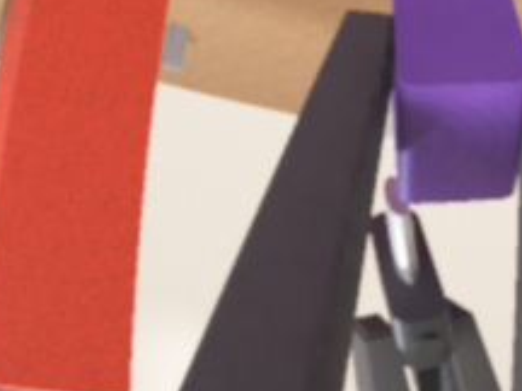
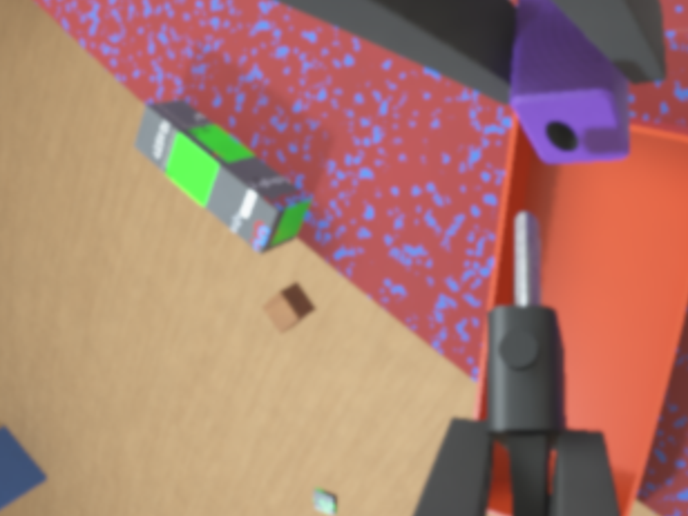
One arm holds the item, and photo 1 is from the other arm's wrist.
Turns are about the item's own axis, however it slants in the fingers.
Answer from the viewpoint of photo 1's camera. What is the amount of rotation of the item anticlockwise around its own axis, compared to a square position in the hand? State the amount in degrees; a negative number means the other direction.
-7.3

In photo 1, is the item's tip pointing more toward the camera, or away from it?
Toward

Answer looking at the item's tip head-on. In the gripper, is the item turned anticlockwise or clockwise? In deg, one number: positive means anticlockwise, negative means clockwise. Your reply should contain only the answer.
-7.3
